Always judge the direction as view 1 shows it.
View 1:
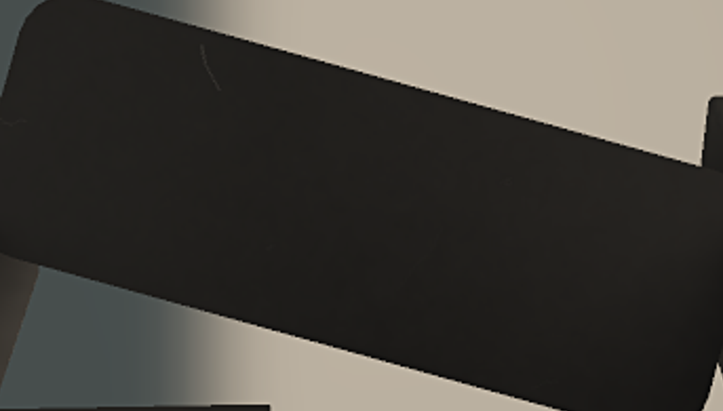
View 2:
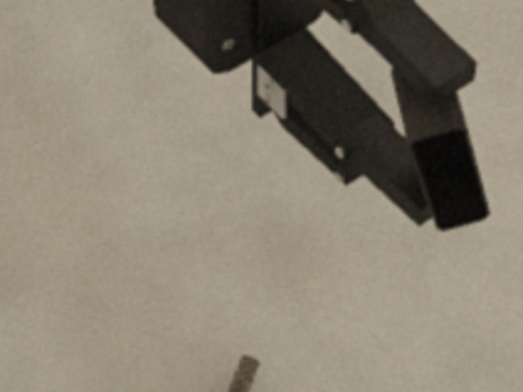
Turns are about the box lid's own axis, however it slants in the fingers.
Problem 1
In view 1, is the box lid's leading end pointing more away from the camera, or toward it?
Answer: away

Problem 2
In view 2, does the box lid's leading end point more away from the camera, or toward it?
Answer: toward

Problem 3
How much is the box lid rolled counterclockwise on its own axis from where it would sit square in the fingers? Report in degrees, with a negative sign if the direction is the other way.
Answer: -16

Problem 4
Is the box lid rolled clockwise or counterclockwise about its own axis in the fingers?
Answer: clockwise
